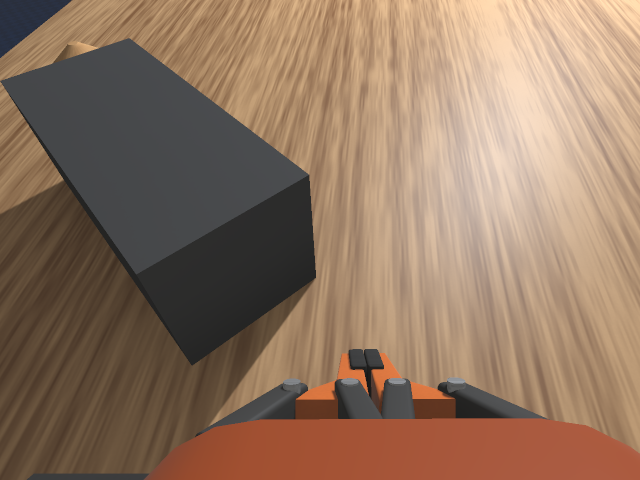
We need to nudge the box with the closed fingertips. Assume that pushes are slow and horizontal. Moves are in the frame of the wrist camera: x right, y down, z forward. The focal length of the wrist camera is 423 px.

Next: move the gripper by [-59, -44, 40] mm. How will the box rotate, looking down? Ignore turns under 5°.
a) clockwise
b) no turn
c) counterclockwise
b

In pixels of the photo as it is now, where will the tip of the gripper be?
[220, 254]

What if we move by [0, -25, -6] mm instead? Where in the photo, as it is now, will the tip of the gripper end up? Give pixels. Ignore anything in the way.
[365, 315]
